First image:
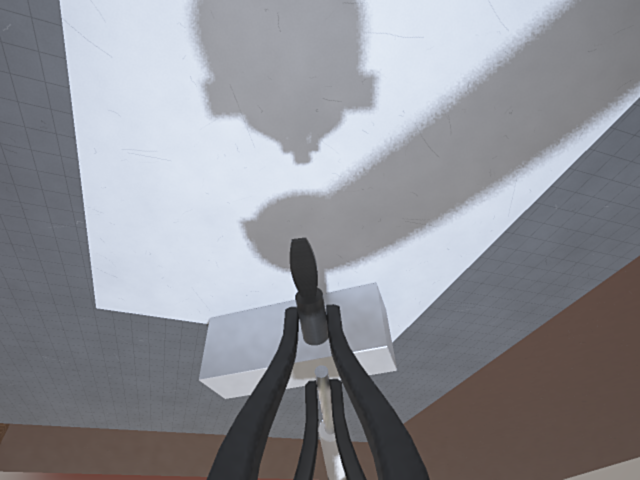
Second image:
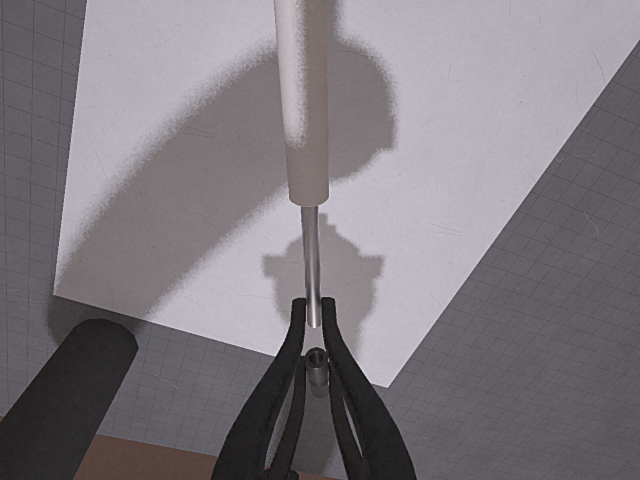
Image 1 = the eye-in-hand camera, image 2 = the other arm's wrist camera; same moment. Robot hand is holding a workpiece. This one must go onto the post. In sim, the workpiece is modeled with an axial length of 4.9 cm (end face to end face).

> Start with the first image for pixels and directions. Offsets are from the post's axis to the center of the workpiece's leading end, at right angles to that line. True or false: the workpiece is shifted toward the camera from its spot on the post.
False
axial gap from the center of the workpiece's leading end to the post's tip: 26.8 mm
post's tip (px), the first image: (321, 371)
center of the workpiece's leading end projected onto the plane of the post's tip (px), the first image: (321, 368)
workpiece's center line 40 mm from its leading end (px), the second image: (320, 389)
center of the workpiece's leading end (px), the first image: (316, 336)
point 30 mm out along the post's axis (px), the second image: (316, 363)
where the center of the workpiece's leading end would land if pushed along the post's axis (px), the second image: (314, 320)
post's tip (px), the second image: (314, 322)
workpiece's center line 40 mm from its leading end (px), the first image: (302, 259)
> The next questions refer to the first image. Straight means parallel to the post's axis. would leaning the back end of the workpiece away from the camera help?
no
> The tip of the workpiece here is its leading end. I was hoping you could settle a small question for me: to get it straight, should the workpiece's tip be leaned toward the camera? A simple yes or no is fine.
No
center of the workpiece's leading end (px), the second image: (316, 357)
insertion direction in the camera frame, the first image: [0.09, 0.75, 0.65]
